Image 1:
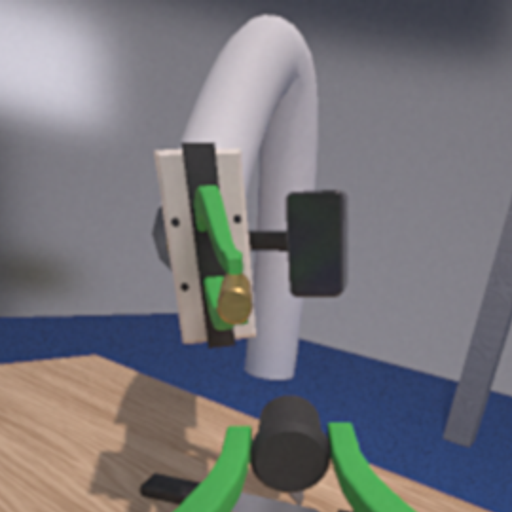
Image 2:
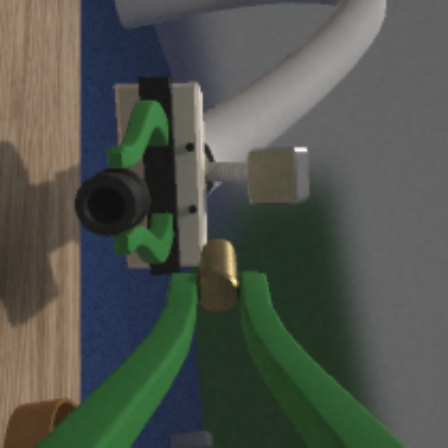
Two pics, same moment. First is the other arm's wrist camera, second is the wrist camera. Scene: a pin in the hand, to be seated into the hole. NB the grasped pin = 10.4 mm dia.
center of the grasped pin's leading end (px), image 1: (234, 306)
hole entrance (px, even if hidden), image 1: (289, 423)
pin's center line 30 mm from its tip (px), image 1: (236, 288)
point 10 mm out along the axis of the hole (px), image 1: (288, 410)
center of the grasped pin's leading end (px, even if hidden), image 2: (218, 254)
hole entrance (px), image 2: (105, 206)
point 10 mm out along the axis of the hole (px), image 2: (97, 209)
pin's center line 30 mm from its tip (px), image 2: (218, 287)
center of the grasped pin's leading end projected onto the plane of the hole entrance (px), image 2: (218, 250)
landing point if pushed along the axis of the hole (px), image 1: (232, 311)

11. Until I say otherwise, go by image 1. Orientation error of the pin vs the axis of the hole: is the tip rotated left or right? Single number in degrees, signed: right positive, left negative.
4

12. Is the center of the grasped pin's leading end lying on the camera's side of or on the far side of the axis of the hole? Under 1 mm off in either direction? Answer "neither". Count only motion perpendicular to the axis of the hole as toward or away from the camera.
camera's side

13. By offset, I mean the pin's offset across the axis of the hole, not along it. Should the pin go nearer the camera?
No

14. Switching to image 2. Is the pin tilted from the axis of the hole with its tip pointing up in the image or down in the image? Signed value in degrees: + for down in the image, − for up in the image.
-4

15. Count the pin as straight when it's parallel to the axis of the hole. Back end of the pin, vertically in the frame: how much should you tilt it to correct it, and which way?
4°, up
